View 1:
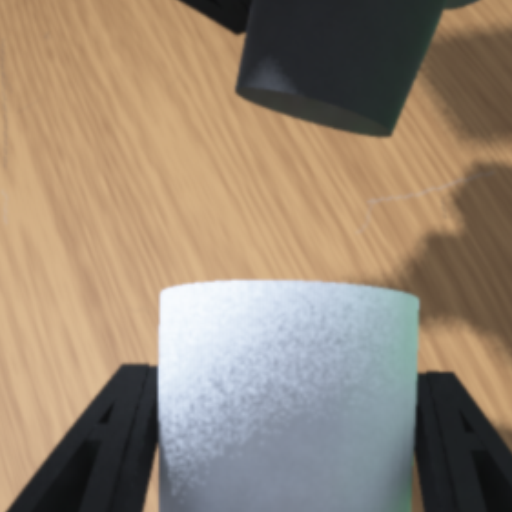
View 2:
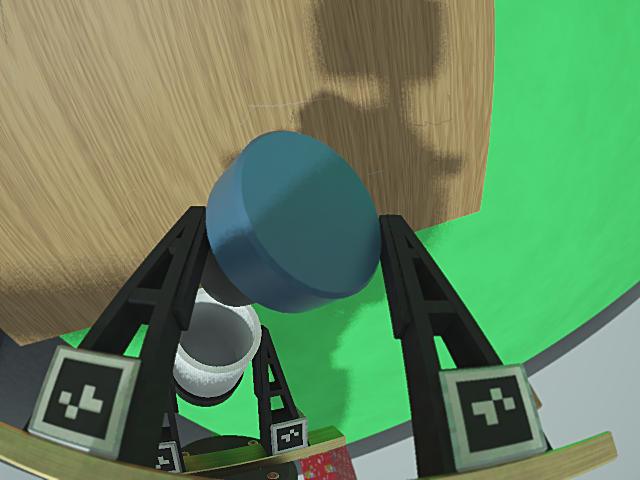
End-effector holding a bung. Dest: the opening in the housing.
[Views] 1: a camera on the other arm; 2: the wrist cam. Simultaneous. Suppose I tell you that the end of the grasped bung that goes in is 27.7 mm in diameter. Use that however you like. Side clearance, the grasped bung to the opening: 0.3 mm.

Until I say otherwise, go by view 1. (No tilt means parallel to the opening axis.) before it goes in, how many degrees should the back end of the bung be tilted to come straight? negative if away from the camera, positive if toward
-14°

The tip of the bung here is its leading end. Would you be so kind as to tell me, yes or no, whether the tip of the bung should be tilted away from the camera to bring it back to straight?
No

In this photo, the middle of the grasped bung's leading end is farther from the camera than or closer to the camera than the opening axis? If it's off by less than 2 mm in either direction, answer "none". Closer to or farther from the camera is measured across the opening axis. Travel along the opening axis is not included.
Farther

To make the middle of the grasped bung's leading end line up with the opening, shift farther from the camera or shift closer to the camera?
Closer

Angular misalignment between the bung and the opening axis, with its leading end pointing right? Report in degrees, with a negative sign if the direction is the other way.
-15
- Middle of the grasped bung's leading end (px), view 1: [313, 112]
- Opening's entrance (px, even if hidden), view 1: [289, 297]
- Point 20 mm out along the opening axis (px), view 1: [293, 150]
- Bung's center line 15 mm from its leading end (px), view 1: [341, 21]
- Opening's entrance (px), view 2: [215, 328]
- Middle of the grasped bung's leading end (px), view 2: [232, 267]
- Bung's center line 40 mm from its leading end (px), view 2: [318, 207]
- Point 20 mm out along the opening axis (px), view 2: [223, 302]
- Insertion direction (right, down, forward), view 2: [-0.33, 0.59, 0.74]
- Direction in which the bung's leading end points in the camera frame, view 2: [-0.60, 0.36, 0.71]
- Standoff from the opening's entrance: 28.6 mm
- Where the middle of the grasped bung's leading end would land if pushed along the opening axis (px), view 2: [220, 309]
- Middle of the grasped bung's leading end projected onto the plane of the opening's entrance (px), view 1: [309, 303]

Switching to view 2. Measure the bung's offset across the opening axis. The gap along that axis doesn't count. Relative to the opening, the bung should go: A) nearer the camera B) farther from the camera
A

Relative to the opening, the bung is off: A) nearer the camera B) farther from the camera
B
